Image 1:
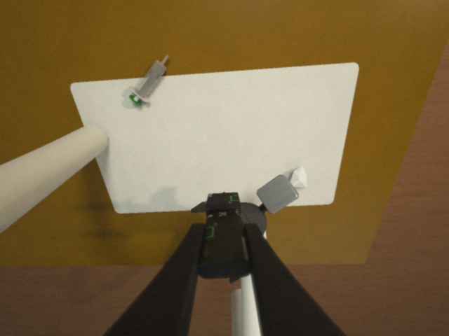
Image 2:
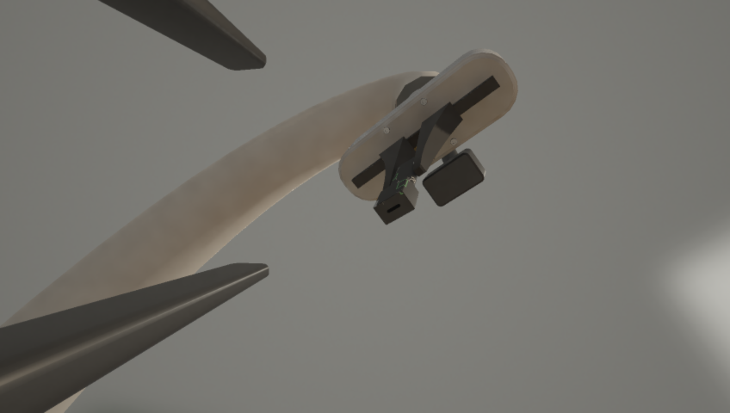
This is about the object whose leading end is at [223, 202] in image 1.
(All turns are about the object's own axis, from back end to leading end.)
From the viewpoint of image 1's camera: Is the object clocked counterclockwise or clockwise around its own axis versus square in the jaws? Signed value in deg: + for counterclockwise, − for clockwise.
3

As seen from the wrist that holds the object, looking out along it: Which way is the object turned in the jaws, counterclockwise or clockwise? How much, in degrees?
Counterclockwise, 3 deg

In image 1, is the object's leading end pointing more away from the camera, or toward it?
Away

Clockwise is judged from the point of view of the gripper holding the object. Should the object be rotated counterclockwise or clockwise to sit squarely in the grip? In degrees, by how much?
Clockwise, 3 deg

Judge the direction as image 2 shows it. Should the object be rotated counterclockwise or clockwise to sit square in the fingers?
Counterclockwise
